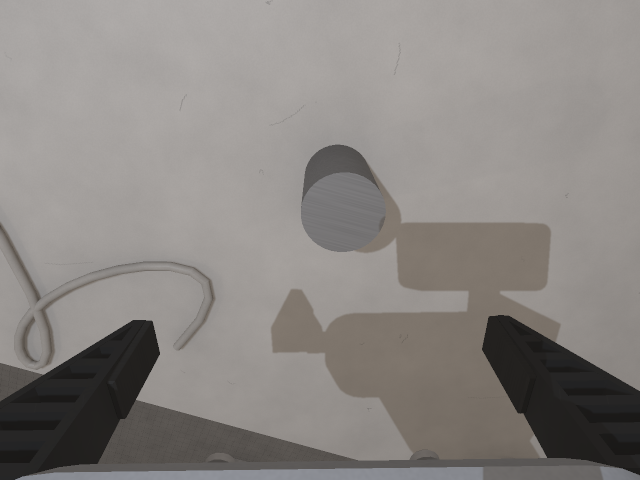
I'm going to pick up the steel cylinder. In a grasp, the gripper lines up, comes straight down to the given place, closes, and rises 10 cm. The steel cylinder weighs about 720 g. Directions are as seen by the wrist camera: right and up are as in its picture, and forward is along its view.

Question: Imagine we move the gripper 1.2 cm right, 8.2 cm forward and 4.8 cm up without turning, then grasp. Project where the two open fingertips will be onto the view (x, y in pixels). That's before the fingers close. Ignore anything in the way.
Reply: [245, 206] and [442, 204]

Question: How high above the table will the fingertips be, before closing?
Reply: 5.3 cm

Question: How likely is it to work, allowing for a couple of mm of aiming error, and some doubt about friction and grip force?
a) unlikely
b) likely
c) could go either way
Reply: b

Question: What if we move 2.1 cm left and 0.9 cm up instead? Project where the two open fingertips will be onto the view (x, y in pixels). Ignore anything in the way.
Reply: [89, 309] and [417, 304]

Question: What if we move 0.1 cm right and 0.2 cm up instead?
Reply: [159, 331] and [485, 327]

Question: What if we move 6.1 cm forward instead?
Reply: [210, 305] and [430, 302]

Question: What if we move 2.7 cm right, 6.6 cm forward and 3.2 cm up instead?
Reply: [269, 237] and [484, 234]
